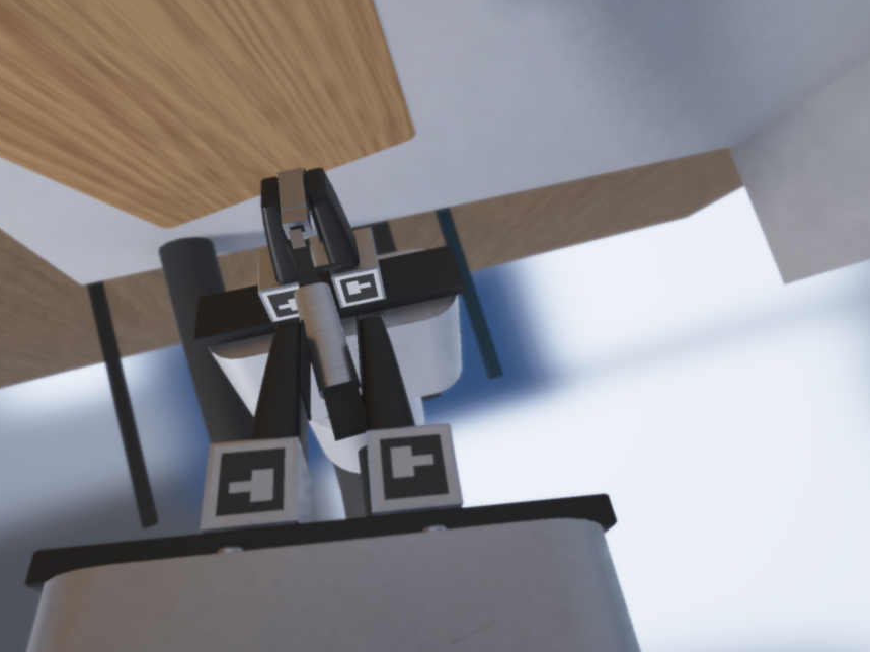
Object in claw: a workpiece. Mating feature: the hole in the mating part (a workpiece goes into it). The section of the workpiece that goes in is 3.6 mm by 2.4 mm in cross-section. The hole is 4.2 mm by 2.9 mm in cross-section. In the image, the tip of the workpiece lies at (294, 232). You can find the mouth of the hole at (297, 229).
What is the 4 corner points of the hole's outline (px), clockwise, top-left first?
(289, 227), (303, 224), (305, 231), (291, 234)

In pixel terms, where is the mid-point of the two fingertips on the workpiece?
(332, 335)

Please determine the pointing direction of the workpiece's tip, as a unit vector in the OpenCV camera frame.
[-0.31, -0.78, 0.55]

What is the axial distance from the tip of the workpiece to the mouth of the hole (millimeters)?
1.9

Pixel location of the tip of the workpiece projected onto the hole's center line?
(298, 234)

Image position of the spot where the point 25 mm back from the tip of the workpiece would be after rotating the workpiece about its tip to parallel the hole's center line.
(301, 299)

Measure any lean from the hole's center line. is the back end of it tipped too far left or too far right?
right

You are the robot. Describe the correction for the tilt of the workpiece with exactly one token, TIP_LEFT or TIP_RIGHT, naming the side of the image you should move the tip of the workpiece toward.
TIP_RIGHT

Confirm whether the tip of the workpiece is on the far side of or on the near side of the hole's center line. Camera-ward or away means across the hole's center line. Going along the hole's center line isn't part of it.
Near side

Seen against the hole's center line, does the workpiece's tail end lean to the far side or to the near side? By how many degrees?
1° to the near side
